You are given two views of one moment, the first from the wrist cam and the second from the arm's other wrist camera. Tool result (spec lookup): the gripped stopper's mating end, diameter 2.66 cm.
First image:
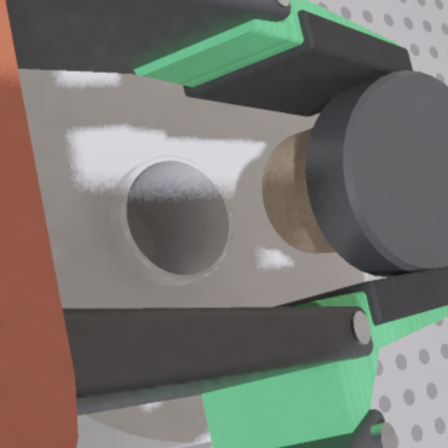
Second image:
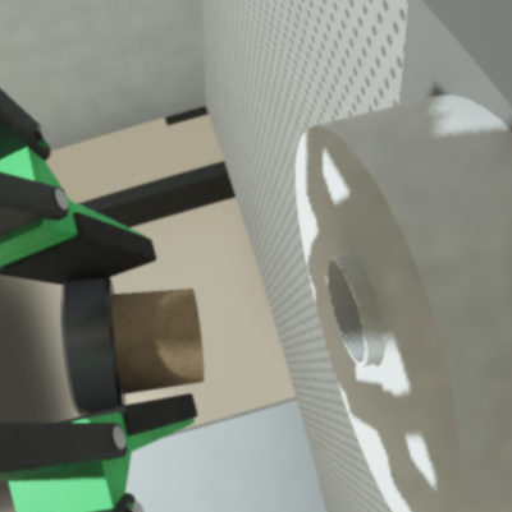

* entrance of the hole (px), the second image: [345, 312]
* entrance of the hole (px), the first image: [179, 217]
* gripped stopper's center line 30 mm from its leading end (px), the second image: [85, 347]
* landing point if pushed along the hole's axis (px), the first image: [205, 238]
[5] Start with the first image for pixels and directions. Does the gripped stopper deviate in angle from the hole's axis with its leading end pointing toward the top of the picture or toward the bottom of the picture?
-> up
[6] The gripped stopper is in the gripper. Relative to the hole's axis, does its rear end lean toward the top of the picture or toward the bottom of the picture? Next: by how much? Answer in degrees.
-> down, 7°
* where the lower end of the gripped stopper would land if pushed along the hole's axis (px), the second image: [335, 295]
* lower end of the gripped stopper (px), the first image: [312, 192]
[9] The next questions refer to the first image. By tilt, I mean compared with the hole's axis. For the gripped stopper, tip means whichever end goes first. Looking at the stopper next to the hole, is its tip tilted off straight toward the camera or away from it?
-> Its tip is tilted off away from the camera.
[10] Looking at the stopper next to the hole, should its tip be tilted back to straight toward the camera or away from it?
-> Its tip should be tilted back toward the camera.
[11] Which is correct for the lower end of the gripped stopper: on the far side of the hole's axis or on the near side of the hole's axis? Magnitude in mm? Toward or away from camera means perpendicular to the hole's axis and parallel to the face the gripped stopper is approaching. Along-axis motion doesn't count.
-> far side, 4.2 mm
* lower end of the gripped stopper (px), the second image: [197, 335]
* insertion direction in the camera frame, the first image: [-0.70, 0.32, 0.64]
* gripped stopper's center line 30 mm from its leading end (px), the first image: [412, 173]
